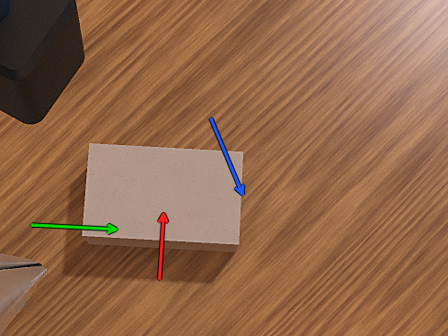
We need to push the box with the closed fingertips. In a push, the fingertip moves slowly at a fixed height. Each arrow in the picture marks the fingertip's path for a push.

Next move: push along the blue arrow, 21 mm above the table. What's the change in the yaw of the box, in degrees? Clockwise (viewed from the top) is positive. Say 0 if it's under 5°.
30

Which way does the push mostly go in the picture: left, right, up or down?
down
